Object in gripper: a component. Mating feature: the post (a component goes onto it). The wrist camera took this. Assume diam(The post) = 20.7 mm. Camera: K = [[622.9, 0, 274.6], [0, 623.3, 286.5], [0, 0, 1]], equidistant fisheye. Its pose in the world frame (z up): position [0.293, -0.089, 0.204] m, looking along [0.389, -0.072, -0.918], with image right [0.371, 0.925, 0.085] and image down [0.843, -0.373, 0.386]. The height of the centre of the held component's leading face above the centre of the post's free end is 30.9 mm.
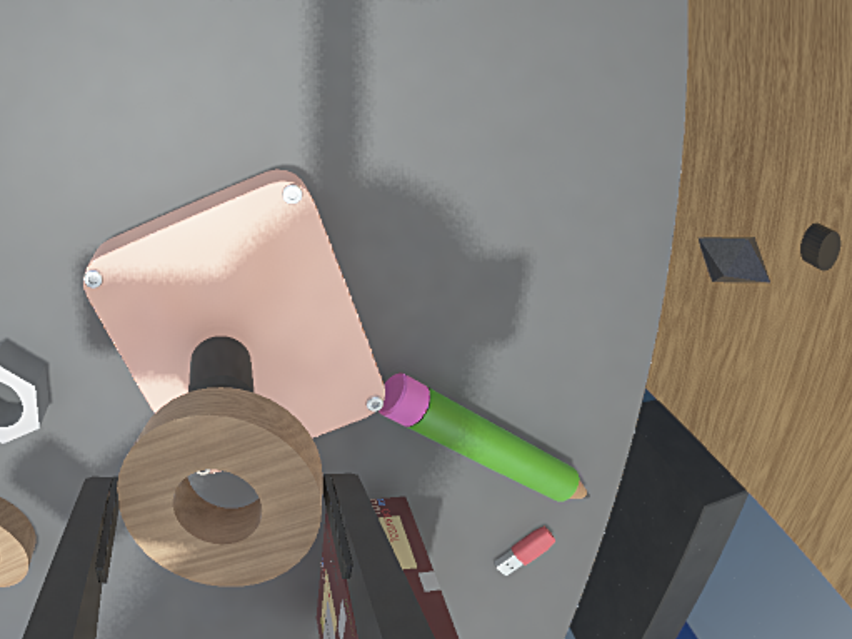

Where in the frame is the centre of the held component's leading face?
(227, 473)

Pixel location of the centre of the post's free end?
(221, 407)

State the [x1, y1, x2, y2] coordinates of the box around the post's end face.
[194, 384, 249, 430]

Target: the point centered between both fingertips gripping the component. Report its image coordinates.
(221, 483)

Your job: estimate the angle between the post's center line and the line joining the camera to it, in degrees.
34°

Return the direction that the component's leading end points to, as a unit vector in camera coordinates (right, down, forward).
[0.08, -0.22, 0.97]

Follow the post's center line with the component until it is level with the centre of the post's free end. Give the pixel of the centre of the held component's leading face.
(225, 408)

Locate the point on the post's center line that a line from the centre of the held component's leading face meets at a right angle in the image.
(223, 473)

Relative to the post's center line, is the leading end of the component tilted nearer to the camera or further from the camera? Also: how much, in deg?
Further, 10°

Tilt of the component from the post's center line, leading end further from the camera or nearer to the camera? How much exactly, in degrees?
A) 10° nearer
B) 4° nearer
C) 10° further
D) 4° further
C

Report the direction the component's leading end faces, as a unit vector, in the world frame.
[0.22, 0.09, -0.97]

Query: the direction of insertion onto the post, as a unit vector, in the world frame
[0.00, 0.00, -1.00]

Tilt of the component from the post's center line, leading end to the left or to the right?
Right

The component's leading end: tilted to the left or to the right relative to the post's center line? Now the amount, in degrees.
Right, 9°

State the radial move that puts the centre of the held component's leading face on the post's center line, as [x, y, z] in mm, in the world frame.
[-0.6, -0.9, 0.0]

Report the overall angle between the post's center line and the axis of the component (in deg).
14°
